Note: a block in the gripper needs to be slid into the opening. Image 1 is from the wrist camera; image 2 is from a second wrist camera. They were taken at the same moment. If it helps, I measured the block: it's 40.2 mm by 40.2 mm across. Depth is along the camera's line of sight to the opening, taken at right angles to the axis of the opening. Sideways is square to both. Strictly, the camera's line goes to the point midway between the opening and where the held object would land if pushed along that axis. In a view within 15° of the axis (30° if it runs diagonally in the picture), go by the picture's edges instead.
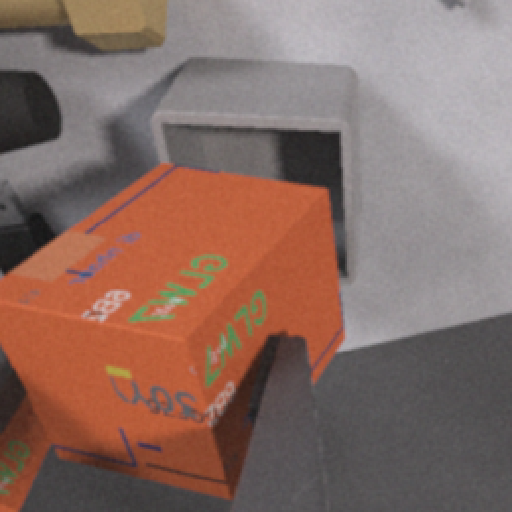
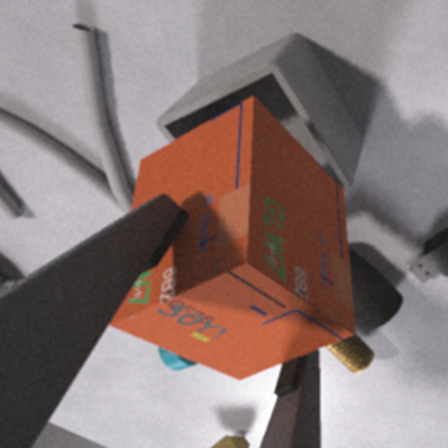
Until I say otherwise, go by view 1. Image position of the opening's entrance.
[262, 206]

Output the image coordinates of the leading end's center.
[259, 254]

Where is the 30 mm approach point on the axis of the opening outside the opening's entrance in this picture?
[244, 271]

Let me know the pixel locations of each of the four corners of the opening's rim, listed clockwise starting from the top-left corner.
[161, 123], [340, 131], [347, 277], [193, 273]

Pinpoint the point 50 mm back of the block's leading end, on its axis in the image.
[134, 385]

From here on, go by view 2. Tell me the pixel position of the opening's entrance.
[258, 157]

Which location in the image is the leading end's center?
[249, 174]

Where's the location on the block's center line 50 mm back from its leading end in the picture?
[243, 310]

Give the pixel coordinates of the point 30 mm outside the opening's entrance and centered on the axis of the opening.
[231, 201]

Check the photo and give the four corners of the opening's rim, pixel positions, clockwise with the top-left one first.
[163, 125], [272, 72], [344, 186], [247, 228]

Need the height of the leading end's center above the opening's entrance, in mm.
17.6 mm

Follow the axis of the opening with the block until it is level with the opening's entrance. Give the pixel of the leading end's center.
[263, 150]

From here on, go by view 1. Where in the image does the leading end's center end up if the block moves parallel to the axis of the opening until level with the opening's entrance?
[269, 218]

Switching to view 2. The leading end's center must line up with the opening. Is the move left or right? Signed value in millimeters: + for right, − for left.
-0.2

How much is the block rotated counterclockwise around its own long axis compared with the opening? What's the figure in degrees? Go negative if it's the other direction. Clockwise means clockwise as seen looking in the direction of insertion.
3

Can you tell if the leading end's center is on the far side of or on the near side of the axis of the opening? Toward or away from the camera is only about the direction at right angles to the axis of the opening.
Near side

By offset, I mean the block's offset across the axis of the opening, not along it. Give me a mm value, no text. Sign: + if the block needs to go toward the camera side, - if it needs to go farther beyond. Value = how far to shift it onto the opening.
-3.4

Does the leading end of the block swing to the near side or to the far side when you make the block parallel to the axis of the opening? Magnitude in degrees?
Far side, 9 deg

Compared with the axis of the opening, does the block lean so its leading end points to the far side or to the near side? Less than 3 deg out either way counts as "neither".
Near side

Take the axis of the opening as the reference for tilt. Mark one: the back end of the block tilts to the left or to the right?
right

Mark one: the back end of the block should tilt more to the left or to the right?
left
